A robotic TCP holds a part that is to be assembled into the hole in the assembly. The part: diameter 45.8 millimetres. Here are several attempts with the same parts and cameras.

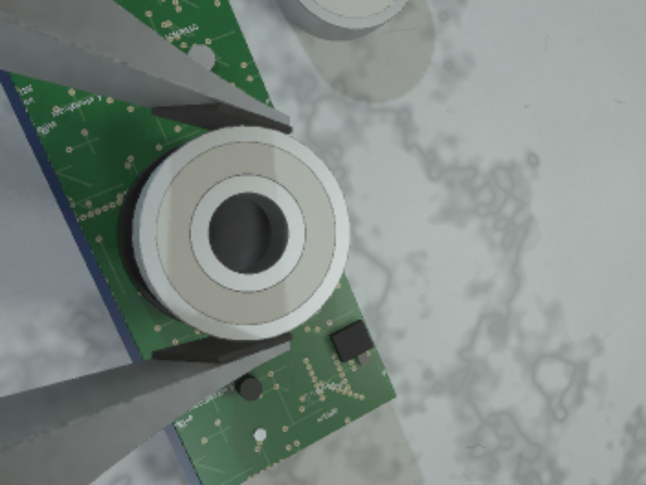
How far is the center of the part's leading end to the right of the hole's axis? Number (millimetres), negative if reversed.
0
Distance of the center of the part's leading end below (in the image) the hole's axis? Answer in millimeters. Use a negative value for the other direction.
0
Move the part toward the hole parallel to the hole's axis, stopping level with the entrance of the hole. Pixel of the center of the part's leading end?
(218, 233)

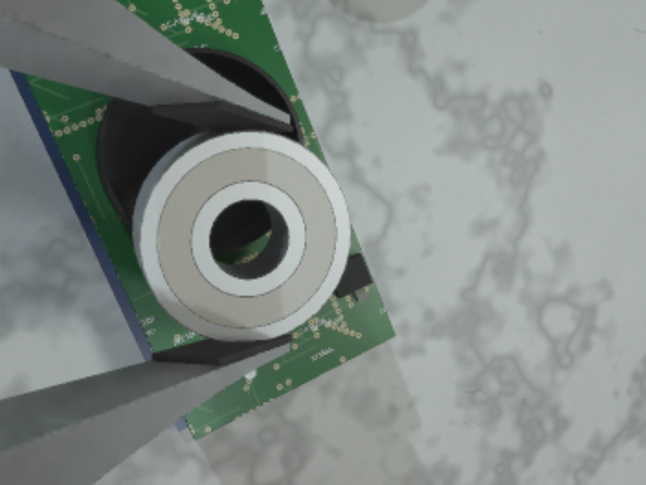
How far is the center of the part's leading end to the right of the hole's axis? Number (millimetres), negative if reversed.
+5
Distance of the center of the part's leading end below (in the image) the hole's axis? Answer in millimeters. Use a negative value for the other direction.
+17
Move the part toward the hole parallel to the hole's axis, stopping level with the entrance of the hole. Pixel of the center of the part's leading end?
(229, 226)

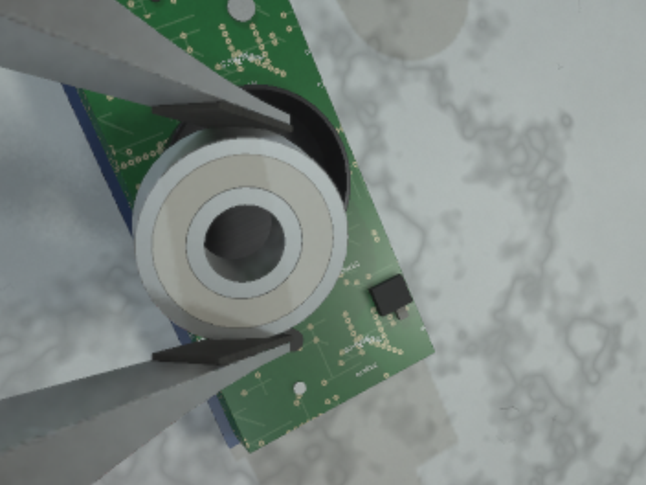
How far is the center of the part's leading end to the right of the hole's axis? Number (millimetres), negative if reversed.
-10
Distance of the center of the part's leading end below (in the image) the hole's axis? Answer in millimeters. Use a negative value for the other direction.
+11
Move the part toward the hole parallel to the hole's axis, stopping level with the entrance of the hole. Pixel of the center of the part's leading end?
(221, 224)

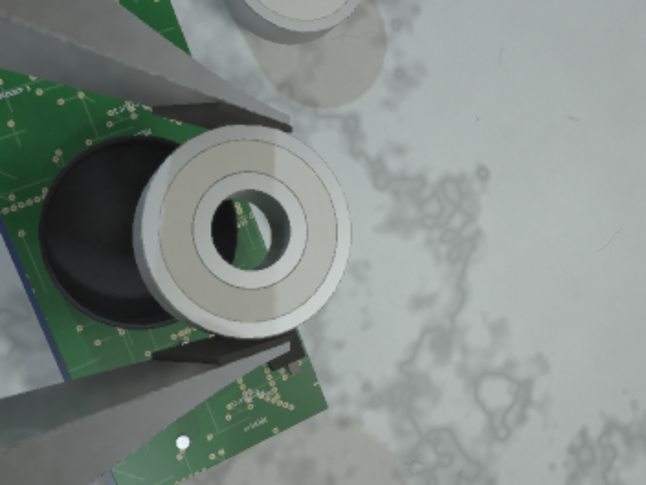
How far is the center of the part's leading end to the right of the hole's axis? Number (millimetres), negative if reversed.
+19
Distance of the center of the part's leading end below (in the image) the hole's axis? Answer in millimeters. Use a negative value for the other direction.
+1
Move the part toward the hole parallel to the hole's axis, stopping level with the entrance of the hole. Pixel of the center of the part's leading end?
(216, 236)

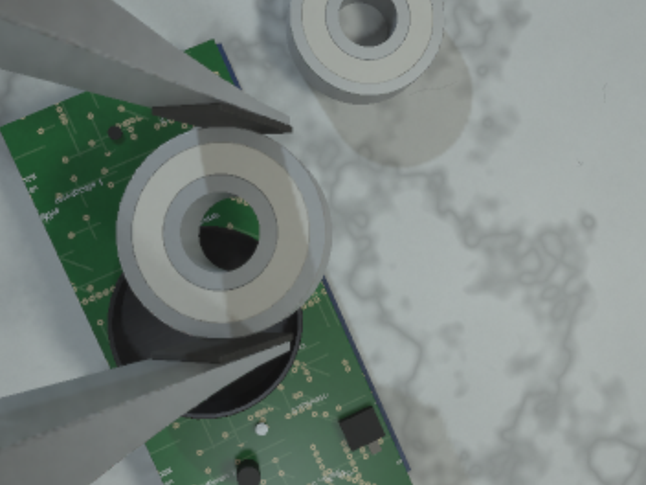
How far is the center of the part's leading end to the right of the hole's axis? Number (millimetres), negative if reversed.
+7
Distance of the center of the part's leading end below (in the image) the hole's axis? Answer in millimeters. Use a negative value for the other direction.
-22
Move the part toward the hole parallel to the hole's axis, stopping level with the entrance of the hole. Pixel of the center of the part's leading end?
(235, 234)

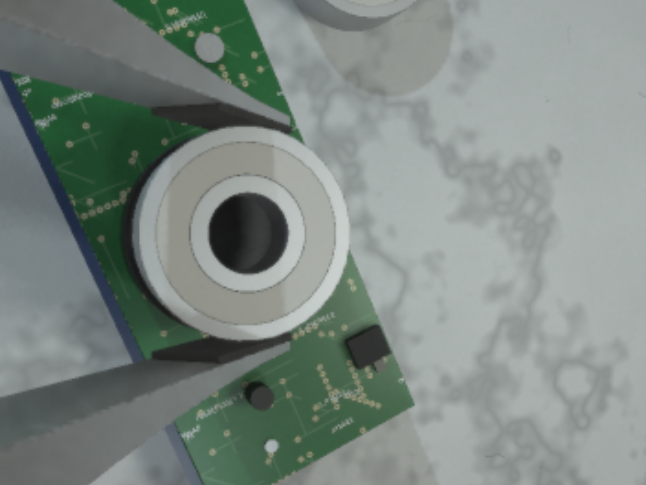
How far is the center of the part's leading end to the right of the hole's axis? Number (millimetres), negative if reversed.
0
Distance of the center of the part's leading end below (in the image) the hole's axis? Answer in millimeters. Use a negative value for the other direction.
0
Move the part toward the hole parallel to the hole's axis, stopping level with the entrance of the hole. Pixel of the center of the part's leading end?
(227, 233)

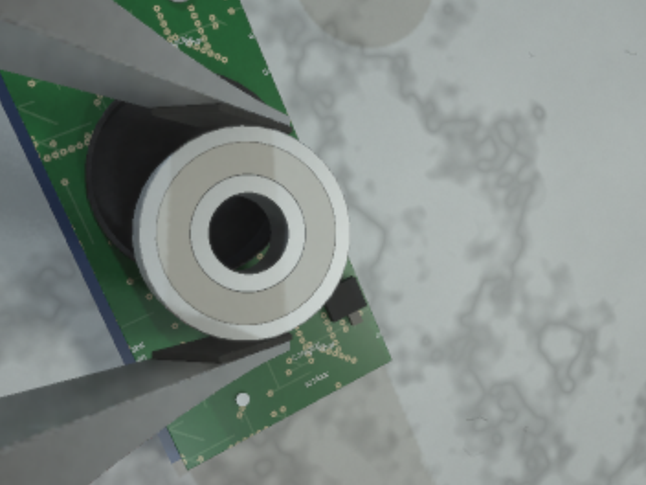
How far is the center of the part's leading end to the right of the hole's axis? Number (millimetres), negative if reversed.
+8
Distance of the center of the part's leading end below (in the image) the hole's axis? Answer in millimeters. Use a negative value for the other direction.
+14
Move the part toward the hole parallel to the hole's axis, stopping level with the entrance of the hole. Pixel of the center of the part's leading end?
(230, 233)

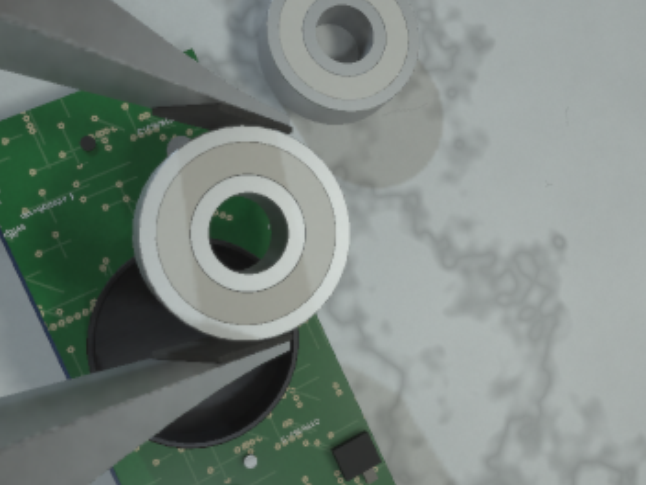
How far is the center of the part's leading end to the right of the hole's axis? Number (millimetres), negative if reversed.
+8
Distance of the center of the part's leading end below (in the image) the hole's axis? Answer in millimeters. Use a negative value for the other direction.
-25
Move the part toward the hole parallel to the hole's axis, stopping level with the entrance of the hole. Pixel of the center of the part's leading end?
(231, 235)
